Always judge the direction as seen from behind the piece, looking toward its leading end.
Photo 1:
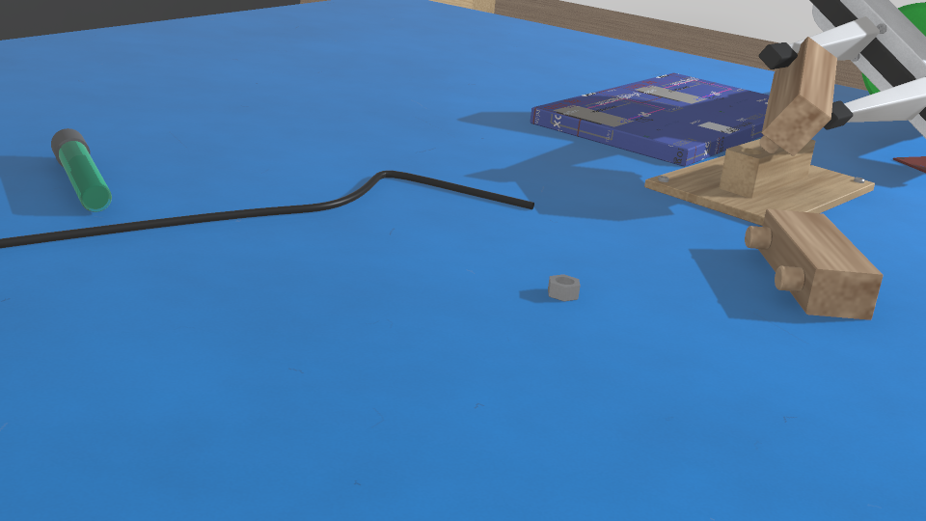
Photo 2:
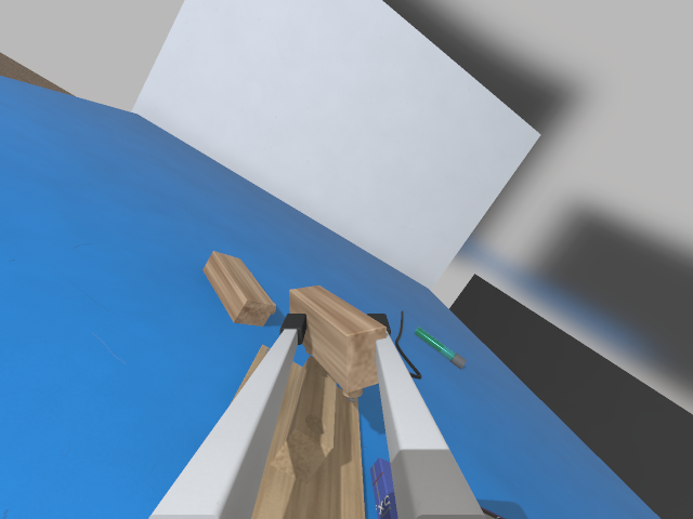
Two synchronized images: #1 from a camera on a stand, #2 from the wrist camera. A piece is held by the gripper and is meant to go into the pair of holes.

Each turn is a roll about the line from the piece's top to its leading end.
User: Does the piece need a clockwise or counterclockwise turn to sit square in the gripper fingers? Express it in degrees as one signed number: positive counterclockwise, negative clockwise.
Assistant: -28
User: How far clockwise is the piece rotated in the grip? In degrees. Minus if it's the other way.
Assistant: -28
